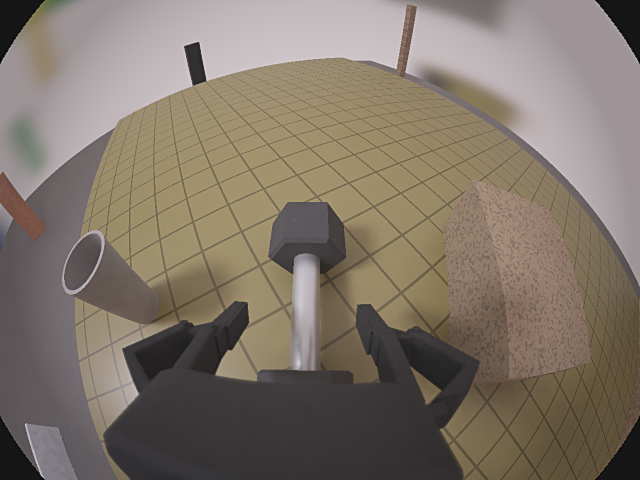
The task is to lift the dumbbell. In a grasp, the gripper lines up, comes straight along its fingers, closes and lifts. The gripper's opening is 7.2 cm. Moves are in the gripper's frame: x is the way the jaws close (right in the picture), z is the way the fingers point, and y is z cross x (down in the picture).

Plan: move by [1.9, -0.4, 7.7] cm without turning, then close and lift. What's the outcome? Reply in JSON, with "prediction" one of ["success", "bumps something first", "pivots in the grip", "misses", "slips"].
{"prediction": "pivots in the grip"}

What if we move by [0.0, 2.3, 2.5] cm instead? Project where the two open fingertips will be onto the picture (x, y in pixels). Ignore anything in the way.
[259, 326] and [349, 328]

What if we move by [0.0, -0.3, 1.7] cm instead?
[254, 299] and [352, 301]

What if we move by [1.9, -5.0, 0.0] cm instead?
[274, 239] and [389, 241]

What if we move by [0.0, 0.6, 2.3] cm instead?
[257, 307] and [350, 309]
